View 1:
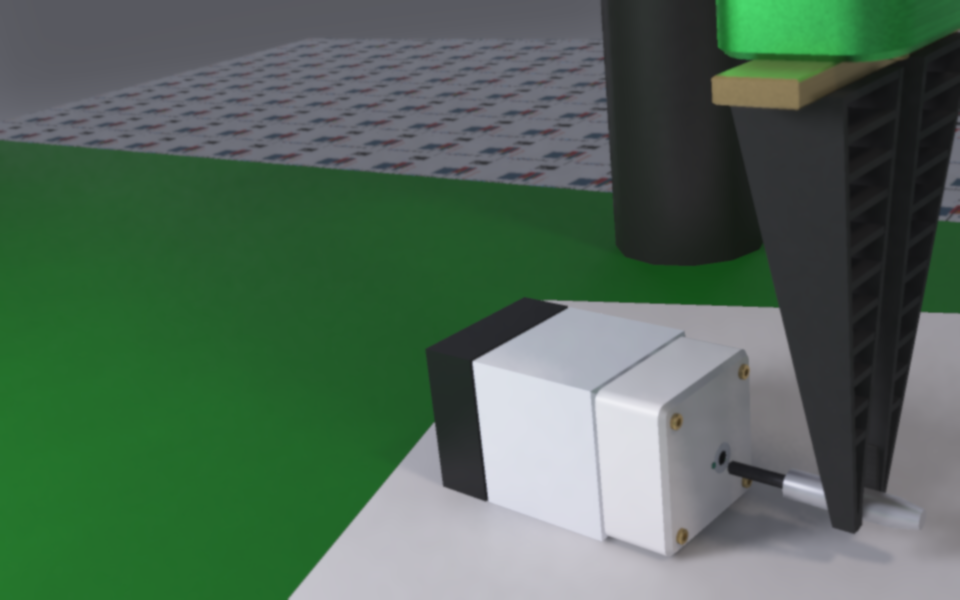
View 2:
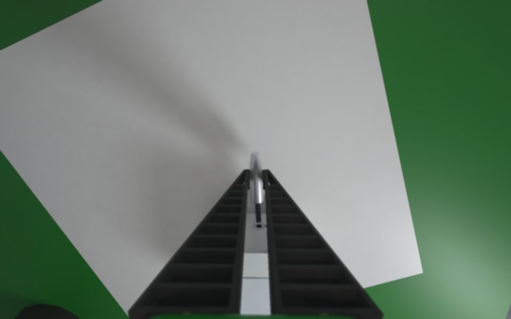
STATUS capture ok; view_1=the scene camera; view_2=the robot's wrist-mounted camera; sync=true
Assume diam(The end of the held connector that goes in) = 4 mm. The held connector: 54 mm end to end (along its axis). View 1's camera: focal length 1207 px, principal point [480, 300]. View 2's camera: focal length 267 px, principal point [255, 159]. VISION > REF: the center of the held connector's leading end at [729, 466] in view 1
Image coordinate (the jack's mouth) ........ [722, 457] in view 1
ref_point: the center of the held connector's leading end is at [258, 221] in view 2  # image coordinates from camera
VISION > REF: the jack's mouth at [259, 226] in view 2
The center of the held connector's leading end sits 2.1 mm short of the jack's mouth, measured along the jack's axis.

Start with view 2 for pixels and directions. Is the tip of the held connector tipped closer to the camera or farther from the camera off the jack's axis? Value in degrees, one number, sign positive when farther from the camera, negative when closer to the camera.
-1
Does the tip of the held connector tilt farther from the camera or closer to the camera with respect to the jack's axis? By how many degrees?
Closer, 1 degree
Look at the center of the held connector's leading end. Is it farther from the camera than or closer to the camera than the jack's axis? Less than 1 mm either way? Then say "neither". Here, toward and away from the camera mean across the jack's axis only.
Farther
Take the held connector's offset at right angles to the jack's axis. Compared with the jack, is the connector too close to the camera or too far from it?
Too far
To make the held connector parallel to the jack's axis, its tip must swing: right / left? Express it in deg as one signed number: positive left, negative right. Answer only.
2
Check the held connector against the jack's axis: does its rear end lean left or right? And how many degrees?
Left, 2 degrees
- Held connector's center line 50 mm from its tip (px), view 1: [906, 515]
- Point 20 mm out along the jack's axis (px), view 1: [787, 475]
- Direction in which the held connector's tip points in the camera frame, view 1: [-0.78, -0.16, 0.60]
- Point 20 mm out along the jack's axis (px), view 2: [259, 202]
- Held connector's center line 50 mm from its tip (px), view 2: [255, 158]
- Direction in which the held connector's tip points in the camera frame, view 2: [0.04, 0.94, 0.34]
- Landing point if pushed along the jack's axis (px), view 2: [258, 224]
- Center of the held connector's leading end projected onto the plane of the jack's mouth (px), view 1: [723, 465]
